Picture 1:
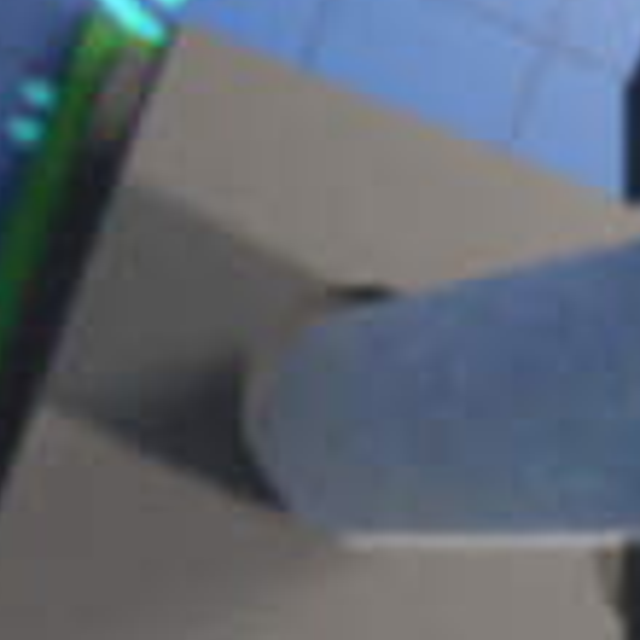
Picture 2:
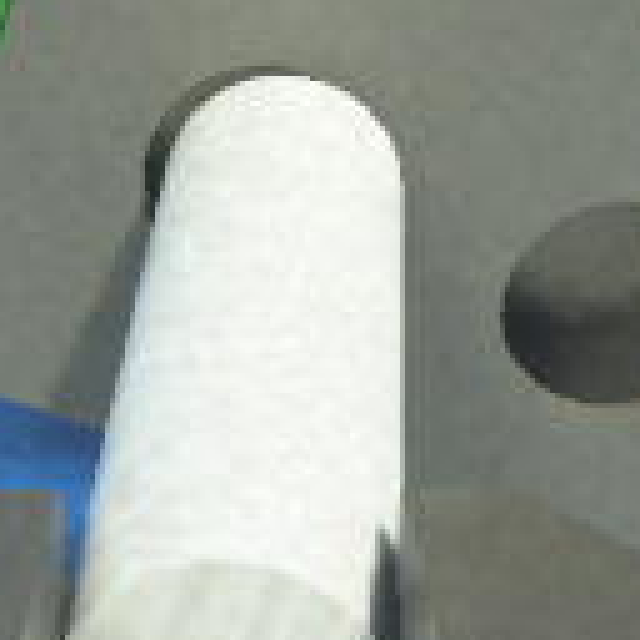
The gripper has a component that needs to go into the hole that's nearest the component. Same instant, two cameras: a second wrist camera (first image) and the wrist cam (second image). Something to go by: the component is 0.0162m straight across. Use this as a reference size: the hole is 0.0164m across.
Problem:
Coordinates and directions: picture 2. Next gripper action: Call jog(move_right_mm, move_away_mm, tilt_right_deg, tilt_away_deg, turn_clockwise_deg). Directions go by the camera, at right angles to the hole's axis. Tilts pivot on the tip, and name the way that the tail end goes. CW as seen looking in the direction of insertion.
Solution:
jog(-1.4, 0.1, 3, 0, 0)
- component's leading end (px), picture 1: (371, 425)
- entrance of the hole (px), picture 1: (358, 403)
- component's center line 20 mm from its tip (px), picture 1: (469, 413)
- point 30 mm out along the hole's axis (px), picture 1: (512, 408)
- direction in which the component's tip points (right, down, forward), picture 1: [-0.18, 0.05, 0.98]
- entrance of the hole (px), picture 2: (261, 183)
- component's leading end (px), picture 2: (282, 193)
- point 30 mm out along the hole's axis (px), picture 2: (266, 339)
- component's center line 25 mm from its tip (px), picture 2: (267, 325)
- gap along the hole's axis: 2.5 mm
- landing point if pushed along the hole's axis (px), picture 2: (282, 181)
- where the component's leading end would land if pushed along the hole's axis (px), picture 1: (360, 424)
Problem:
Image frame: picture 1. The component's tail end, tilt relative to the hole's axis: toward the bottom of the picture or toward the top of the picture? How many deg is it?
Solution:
3 degrees up
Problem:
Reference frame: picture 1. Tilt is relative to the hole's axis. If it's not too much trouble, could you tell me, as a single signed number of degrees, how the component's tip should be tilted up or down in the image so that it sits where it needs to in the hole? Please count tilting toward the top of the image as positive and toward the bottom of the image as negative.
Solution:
+3°
